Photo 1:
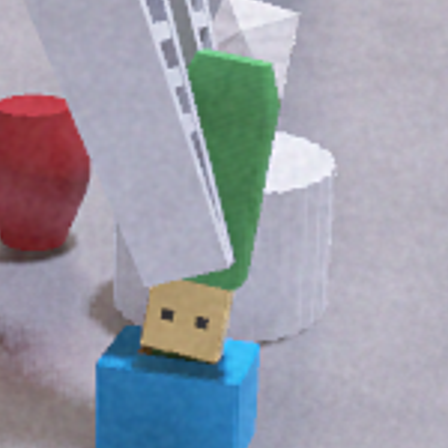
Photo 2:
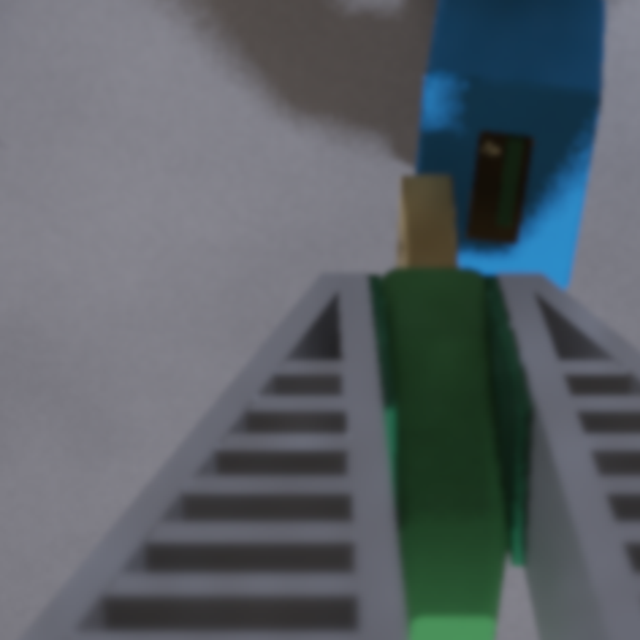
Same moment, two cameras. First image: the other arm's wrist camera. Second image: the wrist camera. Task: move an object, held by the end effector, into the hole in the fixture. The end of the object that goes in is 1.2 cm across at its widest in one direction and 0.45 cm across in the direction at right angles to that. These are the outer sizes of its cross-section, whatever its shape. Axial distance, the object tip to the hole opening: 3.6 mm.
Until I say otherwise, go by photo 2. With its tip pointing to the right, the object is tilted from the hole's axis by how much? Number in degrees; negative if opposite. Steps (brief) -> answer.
Tip at (422, 222)
30 mm back along its center line: (439, 492)
If it were straight, that would be at (386, 461)
The difference has a component of 57.1 px to the right
At about 12.8 px/mm, that's 57.1 / 12.8 = 4.5 mm
Its back end leans asin(4.5 / 30) = 9° that way, so its tip points to the left
Final answer: -9
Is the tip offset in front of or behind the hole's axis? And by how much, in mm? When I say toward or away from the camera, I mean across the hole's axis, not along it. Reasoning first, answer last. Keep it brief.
Photo 2: tip at (422, 222), hole at (499, 188)
Photo 1: tip at (181, 350), hole at (179, 352)
Let g be the gap along the axis, d the offset away from photo 2's camera, and s the offset to the right in photo 2
s ≈ -6.3 mm
In photo 2 it looks 3.6 mm out along the axis: 0.61 g + 0.79 d + 0.02 s = 3.6
In photo 1 it looks 0.3 mm out along the axis: 0.9 g - 0.12 d + 0.42 s = 0.3
Solving: g = 3.5 mm, d = 2.0 mm
Final answer: 2.0 mm behind
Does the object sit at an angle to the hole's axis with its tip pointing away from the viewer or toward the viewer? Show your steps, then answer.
Tip at (422, 222)
30 mm back along its center line: (439, 492)
If it were straight, that would be at (386, 461)
The difference has a component of 28.6 px away from the viewer
At about 8.86 px/mm, that's 28.6 / 8.86 = 3.2 mm
Its back end leans asin(3.2 / 30) = 6° that way, so its tip points toward the viewer
Final answer: Toward
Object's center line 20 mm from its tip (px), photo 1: (204, 223)
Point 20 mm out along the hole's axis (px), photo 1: (183, 233)
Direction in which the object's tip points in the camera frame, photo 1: [-0.16, 0.96, 0.22]
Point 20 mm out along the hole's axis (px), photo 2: (482, 336)
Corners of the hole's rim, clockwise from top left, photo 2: (479, 129), (535, 136), (518, 245), (465, 239)
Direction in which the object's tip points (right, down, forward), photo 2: [0.00, -0.76, 0.66]
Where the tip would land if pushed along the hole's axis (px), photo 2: (426, 197)
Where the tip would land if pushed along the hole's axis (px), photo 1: (180, 371)
